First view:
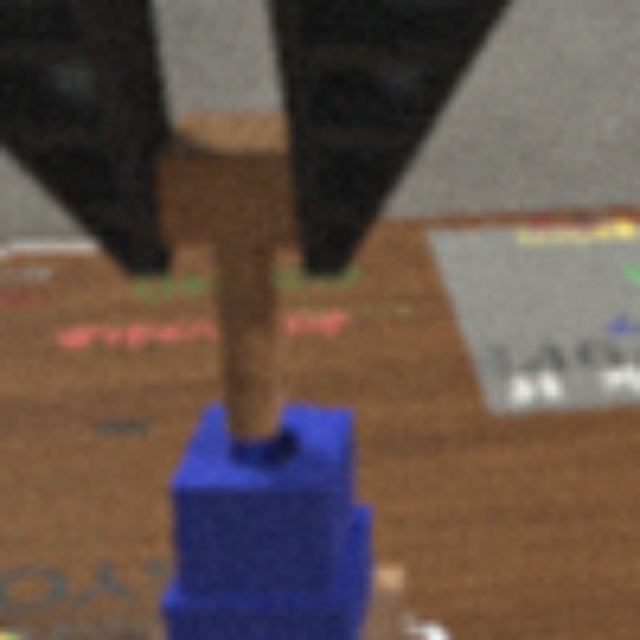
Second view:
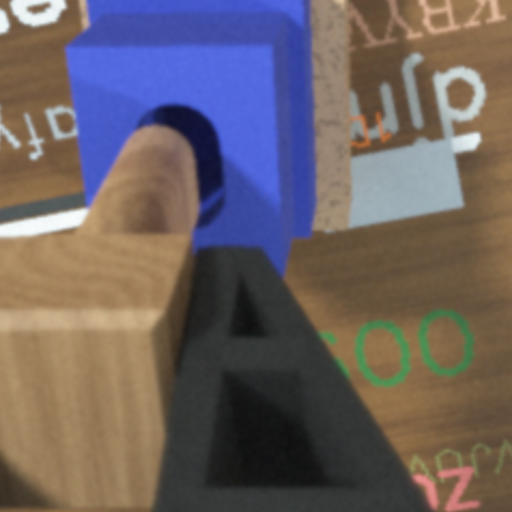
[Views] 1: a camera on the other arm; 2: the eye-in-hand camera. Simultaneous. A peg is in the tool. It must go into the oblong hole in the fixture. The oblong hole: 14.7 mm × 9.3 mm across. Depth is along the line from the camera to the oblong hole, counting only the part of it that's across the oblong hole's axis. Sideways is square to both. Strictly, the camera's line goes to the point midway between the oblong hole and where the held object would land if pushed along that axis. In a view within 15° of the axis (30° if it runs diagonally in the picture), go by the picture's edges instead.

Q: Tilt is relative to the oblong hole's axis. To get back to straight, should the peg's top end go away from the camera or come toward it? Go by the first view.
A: Away
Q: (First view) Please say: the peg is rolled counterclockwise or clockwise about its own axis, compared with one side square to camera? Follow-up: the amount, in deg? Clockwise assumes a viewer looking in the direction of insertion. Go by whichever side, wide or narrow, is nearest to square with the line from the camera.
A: Can't tell exactly from this view: somewhere between 33.0 degrees clockwise and 0.0 degrees. I'd look again from closer, or from another side.
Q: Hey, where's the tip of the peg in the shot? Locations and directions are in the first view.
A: [254, 419]
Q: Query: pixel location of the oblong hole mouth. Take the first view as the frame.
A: [265, 445]
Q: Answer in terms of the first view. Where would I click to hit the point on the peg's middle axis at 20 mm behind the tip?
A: [246, 291]
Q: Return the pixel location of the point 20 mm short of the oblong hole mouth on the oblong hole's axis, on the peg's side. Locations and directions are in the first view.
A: [258, 316]
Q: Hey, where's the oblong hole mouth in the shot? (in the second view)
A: [179, 169]
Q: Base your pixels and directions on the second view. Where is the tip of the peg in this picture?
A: [161, 182]
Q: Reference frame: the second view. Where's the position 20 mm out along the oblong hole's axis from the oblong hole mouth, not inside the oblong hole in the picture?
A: [143, 240]
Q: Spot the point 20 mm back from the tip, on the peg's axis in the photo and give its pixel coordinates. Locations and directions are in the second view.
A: [122, 270]
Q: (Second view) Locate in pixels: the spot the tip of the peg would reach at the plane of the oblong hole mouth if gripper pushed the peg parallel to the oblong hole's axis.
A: [168, 169]
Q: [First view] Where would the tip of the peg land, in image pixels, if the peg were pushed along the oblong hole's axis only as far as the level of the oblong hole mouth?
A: [256, 445]
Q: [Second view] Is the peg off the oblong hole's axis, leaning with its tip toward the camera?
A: yes
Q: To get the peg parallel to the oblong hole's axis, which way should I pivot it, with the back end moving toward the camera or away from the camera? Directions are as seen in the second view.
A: toward
